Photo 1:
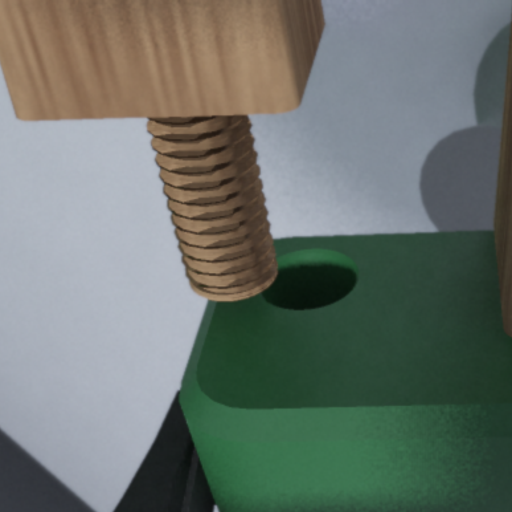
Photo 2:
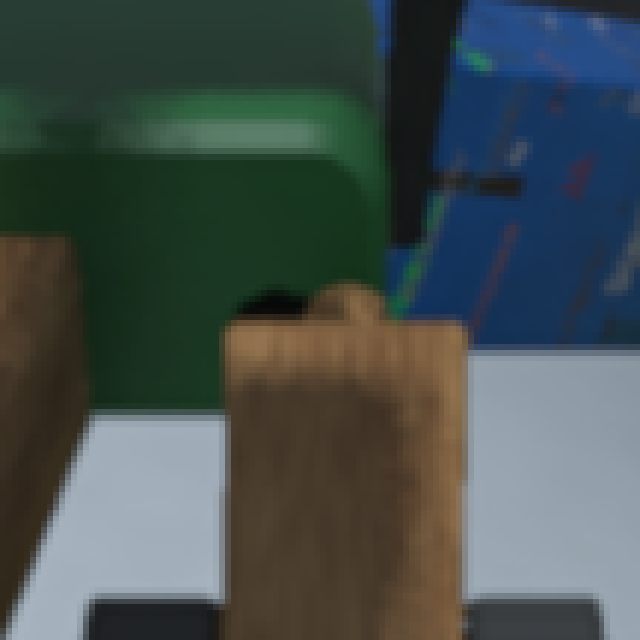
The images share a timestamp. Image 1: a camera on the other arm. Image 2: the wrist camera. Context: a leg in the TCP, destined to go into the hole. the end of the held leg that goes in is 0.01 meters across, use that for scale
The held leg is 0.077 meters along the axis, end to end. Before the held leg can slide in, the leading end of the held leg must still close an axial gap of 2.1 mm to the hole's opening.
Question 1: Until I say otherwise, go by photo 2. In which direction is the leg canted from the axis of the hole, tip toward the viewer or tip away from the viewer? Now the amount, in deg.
2 degrees toward
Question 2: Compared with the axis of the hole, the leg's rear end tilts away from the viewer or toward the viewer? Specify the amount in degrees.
2 degrees away
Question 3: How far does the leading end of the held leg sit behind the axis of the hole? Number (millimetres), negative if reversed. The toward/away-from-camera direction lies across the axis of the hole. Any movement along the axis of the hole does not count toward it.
-3
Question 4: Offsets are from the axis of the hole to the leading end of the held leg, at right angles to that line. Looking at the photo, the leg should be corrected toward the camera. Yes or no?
No
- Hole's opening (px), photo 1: [307, 278]
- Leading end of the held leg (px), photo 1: [233, 277]
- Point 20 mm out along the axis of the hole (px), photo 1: [278, 106]
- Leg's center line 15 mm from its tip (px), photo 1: [204, 146]
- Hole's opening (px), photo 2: [279, 338]
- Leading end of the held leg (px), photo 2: [348, 326]
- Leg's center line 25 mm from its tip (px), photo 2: [346, 442]
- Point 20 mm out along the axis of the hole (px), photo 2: [273, 422]
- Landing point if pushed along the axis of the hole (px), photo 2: [348, 318]
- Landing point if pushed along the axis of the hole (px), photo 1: [237, 292]
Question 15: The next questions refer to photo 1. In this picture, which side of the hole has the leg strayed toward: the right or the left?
It has strayed toward the left.
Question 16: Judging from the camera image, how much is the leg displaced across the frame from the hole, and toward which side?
8 mm toward the left
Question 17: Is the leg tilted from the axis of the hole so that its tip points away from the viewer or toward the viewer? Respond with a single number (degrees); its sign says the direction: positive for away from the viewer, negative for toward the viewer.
-2
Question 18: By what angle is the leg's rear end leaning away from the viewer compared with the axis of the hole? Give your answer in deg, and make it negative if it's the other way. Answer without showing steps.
2
